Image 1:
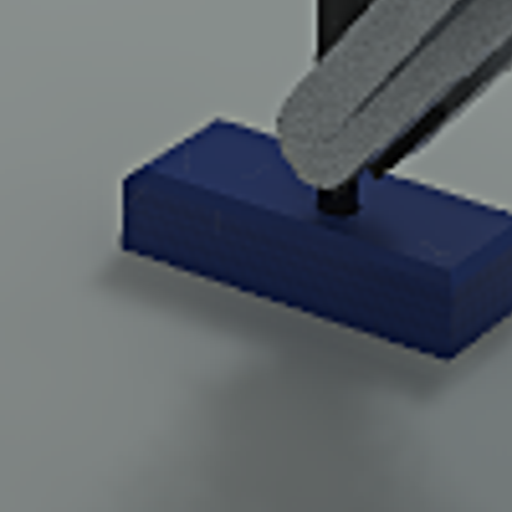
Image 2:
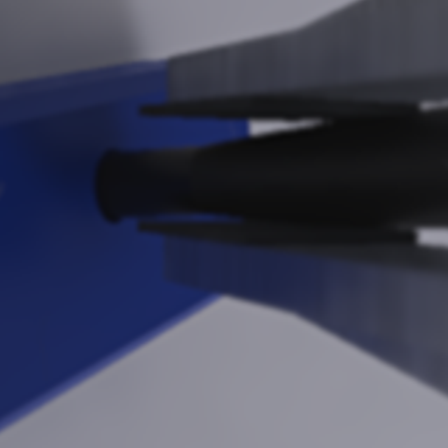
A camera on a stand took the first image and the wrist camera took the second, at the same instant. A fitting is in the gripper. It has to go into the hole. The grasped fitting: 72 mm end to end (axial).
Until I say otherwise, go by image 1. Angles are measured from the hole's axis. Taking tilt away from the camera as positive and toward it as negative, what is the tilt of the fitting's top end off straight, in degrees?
-3°
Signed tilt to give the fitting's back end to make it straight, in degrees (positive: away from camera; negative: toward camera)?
+3°
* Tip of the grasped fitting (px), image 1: x=336, y=204
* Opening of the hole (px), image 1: x=338, y=206
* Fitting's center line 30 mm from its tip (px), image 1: x=350, y=6
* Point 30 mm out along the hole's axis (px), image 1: x=351, y=4
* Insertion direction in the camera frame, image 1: [-0.04, 0.94, 0.34]
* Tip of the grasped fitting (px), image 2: x=118, y=184
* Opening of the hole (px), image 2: x=113, y=185
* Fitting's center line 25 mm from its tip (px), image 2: x=417, y=169
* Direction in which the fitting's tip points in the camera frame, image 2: [-0.90, 0.05, 0.43]
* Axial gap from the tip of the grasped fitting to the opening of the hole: 0.3 mm
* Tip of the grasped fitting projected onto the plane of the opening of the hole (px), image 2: x=115, y=184
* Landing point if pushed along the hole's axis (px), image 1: x=336, y=206
